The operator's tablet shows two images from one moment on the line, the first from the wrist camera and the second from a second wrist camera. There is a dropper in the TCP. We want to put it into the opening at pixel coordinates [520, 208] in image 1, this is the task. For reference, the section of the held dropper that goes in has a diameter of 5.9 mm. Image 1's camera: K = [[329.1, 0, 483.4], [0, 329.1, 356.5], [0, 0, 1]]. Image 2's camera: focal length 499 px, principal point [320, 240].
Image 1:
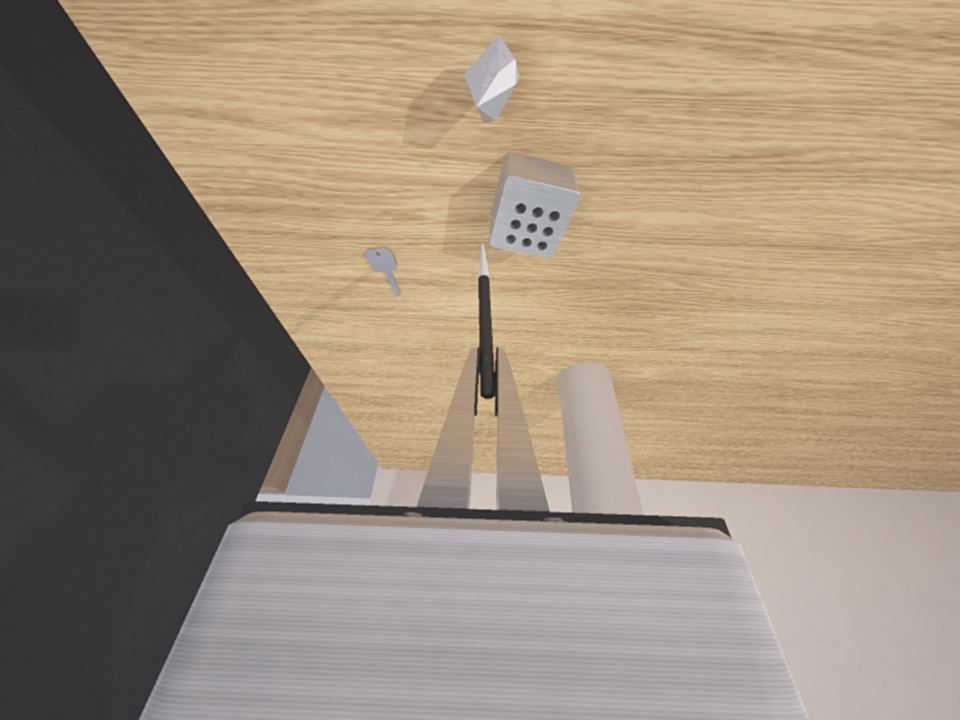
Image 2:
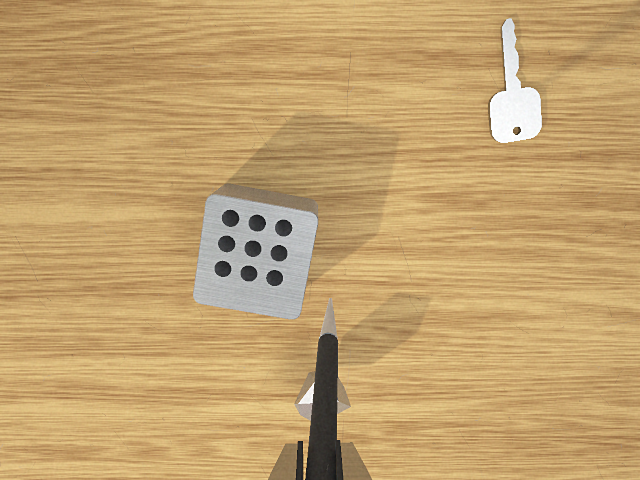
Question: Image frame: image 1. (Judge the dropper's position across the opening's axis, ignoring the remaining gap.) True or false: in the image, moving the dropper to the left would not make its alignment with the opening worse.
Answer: False
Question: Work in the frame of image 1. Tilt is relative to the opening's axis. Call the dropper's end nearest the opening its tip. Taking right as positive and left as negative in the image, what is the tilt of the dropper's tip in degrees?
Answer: -3°
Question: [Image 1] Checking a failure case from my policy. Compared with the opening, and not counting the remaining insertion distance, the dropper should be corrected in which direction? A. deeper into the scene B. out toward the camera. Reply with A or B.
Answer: B
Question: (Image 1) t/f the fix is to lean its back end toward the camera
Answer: false
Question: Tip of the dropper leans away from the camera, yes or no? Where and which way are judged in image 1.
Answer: Yes
